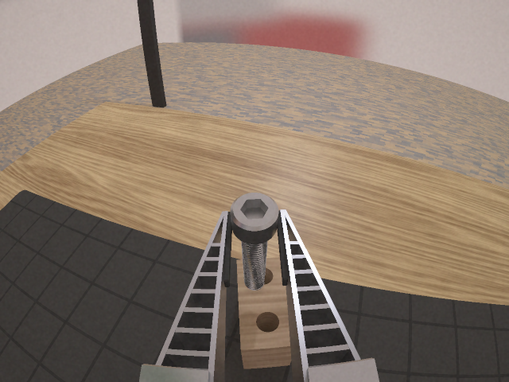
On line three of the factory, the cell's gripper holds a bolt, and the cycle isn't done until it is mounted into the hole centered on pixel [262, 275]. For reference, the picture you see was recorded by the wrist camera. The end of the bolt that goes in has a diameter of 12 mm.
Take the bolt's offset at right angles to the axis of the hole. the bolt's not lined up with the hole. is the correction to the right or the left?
to the right
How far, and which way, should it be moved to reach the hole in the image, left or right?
5.1 mm right
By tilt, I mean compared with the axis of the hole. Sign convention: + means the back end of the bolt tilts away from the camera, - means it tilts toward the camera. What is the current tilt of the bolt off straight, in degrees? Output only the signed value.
-9
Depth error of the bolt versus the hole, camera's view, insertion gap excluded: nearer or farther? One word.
nearer
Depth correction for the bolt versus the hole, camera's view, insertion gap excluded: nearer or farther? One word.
farther
